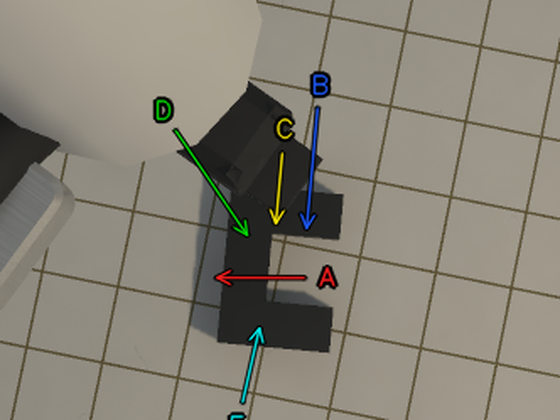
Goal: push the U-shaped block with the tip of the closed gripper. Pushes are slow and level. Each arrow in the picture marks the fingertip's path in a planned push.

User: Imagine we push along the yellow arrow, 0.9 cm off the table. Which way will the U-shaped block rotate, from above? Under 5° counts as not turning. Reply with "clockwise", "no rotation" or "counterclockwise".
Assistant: no rotation
